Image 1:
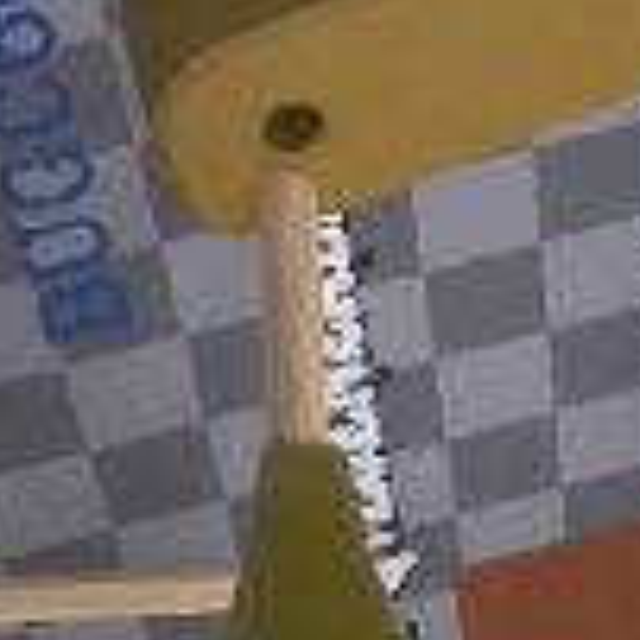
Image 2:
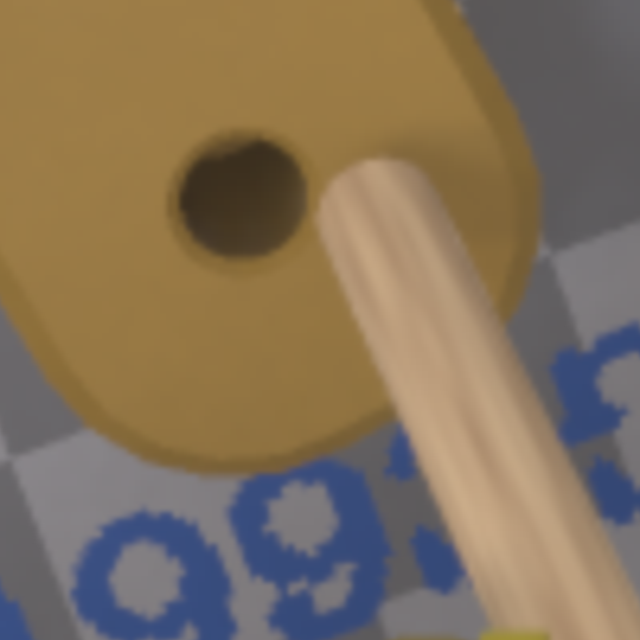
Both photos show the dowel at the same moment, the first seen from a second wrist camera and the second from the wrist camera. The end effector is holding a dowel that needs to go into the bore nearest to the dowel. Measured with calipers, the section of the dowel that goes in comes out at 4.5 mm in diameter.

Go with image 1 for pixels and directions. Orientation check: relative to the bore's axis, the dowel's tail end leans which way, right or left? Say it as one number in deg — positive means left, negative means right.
11.5
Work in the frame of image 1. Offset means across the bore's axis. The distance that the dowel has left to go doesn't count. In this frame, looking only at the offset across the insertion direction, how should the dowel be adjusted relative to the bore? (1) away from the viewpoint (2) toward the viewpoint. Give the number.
2
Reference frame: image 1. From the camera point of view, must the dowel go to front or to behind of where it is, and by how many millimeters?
To front, 4 mm
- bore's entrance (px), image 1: (293, 132)
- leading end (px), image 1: (288, 196)
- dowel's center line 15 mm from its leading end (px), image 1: (293, 334)
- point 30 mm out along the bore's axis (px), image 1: (391, 396)
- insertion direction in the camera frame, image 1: [-0.21, -0.62, 0.75]
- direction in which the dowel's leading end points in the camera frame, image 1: [-0.02, -0.68, 0.73]
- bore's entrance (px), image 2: (245, 202)
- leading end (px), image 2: (378, 213)
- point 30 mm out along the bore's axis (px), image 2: (326, 471)
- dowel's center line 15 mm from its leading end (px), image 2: (468, 407)
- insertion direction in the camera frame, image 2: [-0.22, -0.19, 0.96]
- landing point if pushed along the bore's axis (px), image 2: (372, 198)
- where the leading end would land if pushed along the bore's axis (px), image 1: (282, 180)
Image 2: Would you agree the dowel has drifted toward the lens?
No
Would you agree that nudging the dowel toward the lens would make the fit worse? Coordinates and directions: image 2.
No
